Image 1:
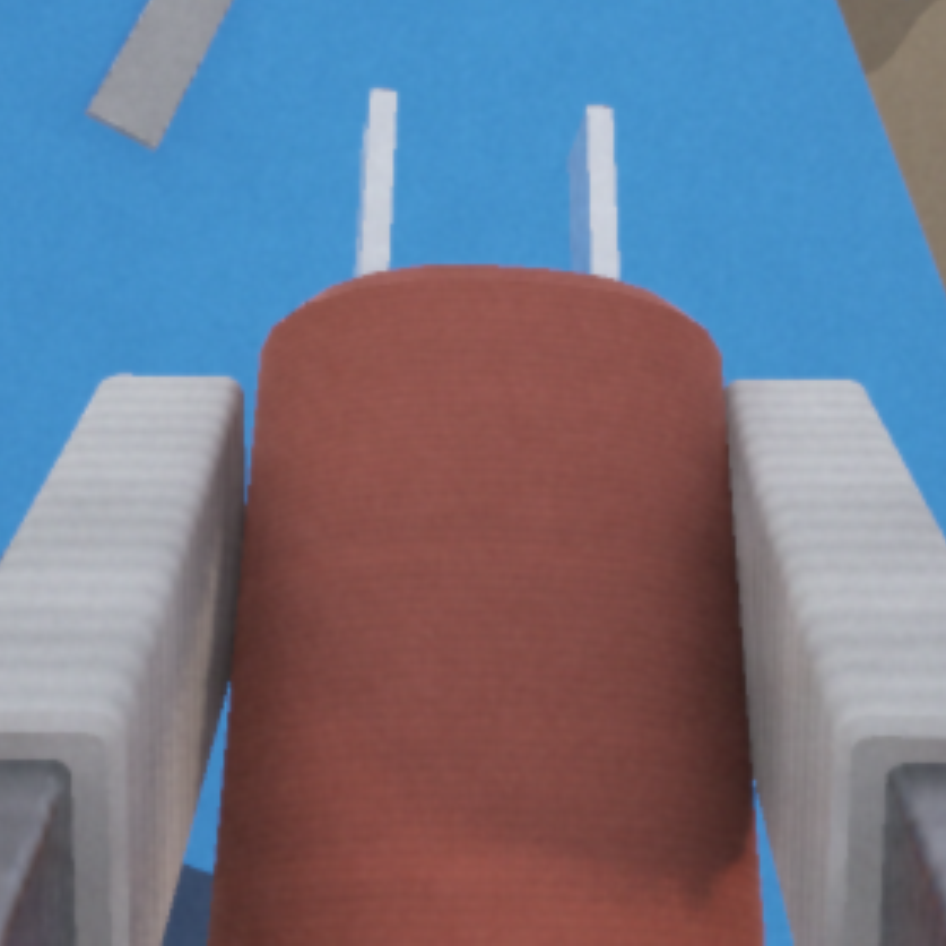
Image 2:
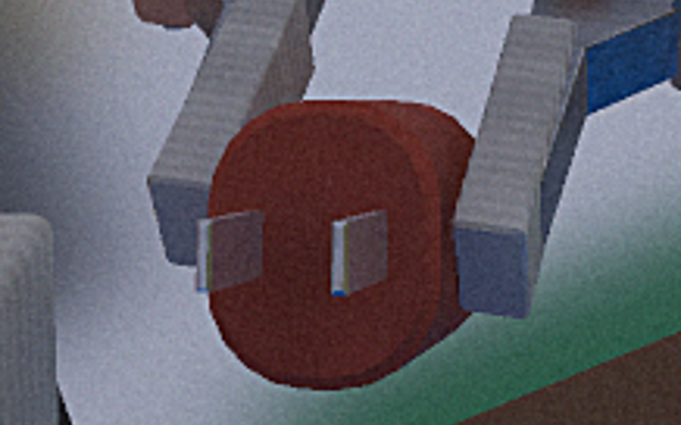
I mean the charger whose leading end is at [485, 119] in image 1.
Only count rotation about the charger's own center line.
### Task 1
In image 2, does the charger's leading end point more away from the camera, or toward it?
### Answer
toward
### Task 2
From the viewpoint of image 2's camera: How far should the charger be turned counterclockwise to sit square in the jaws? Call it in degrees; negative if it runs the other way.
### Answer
-8
